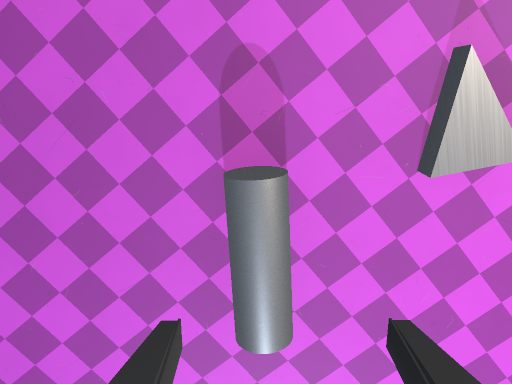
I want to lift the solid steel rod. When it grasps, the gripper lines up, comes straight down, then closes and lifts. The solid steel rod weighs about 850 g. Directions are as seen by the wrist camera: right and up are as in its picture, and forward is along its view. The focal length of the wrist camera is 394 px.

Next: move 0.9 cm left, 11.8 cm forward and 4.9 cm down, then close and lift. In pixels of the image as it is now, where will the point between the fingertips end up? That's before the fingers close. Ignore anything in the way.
[257, 343]

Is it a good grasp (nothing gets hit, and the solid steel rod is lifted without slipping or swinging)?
No

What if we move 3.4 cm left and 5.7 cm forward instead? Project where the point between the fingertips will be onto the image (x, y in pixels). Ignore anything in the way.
[207, 292]

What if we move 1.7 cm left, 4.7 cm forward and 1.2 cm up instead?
[241, 272]
